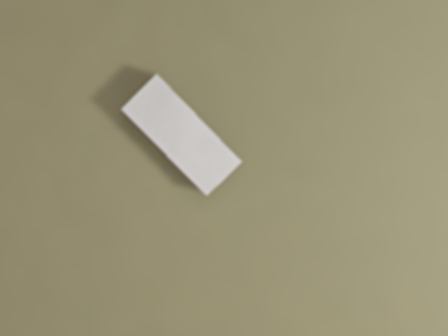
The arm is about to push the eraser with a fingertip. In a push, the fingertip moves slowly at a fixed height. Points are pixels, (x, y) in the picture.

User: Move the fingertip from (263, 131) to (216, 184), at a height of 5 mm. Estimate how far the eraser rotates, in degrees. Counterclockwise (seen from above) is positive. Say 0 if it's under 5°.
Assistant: -38
